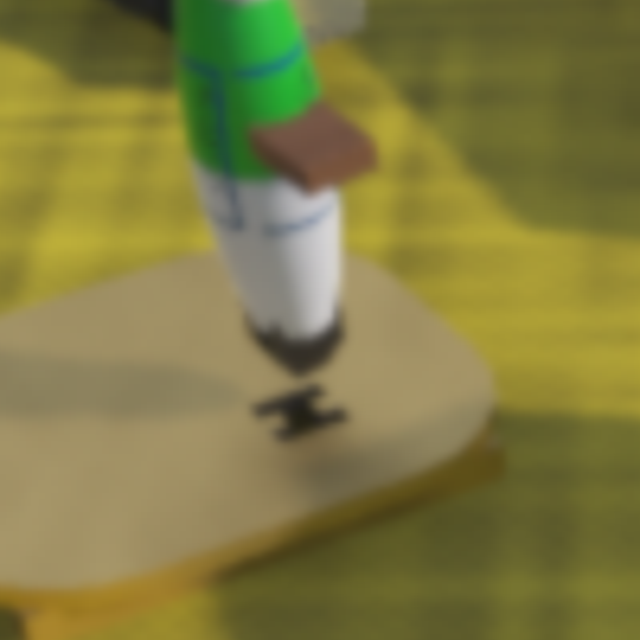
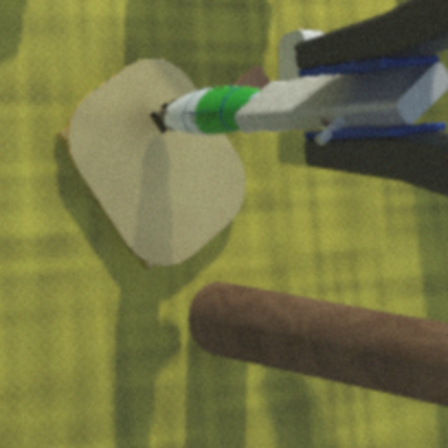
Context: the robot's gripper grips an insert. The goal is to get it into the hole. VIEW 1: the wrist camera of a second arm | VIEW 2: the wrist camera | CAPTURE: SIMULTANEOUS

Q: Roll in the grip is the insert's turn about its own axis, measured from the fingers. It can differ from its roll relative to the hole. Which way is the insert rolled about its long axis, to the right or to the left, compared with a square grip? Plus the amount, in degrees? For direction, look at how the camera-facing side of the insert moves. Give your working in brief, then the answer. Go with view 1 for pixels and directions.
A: Across its tip, its midline runs from (285,372) to (317,357)
Square in the fingers, that would run from (283,367) to (320,362)
So it's rolled about 31° to the right
Answer: Right, 31°

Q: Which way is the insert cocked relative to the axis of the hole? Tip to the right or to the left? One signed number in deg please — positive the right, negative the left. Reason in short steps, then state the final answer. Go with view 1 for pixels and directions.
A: Tip at (301,365)
20 mm back along its center line: (256,131)
If it were straight, that would be at (279,123)
The difference has a component of 24.0 px to the left
At about 14.41 px/mm, that's 24.0 / 14.41 = 1.7 mm
Its tail end leans asin(1.7 / 20) = 5° that way, so its tip points to the right
Answer: +5

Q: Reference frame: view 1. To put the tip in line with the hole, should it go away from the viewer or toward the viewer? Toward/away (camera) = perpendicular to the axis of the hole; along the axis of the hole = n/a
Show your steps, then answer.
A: View 1: tip at (301,365), hole at (299,412)
View 2: tip at (165,115), hole at (164,118)
Let g be the gap along the axis, d the offset away from view 1's camera, and s the offset to the right in view 1
s ≈ 0.5 mm
In view 1 it looks 3.4 mm out along the axis: 0.84 g + 0.55 d = 3.4
In view 2 it looks 0.4 mm out along the axis: 0.52 g - 0.85 d + 0.05 s = 0.4
Solving: g = 3.1 mm, d = 1.5 mm
Answer: Toward
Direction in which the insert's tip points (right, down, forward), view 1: [0.14, 0.78, 0.61]
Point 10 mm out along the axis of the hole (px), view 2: (186,113)
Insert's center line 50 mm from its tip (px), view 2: (325,101)
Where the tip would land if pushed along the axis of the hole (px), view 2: (158,117)
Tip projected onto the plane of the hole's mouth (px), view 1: (305,401)

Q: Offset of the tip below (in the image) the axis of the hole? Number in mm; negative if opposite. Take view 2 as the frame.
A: -0.6
